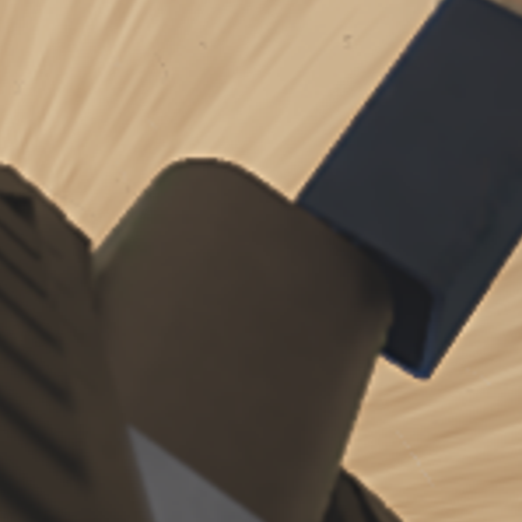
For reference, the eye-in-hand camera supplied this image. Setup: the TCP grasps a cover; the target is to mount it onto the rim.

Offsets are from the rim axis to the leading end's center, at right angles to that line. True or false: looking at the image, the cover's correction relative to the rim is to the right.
True
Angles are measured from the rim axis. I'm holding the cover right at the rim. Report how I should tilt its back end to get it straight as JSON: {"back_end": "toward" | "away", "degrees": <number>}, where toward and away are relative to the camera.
{"back_end": "away", "degrees": 30}
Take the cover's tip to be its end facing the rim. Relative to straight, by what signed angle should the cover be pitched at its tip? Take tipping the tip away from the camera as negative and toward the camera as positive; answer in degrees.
+30°
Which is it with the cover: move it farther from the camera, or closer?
Move it closer to the camera, 2.2 mm.
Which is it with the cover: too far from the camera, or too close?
Too far from the camera, 2.2 mm.
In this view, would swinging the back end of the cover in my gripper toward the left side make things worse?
No
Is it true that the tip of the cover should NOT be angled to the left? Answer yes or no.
yes
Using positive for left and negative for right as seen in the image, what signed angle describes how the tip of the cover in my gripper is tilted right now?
8°
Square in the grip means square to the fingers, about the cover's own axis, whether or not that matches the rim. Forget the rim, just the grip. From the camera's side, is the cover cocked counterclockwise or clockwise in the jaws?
counterclockwise
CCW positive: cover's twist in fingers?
+11°
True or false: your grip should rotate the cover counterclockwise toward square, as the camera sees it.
False
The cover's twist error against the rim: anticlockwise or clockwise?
The twist error is clockwise.
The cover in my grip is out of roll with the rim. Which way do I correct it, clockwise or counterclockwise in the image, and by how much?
Counterclockwise, by 21°.
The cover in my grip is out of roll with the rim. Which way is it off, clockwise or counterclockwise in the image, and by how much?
Clockwise, by 21°.
